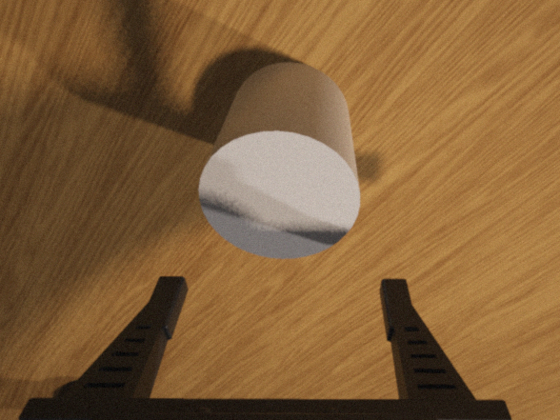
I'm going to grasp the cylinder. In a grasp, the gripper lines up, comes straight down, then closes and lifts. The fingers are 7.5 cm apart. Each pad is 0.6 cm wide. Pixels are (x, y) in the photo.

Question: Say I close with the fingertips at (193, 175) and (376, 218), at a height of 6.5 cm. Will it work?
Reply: Yes.
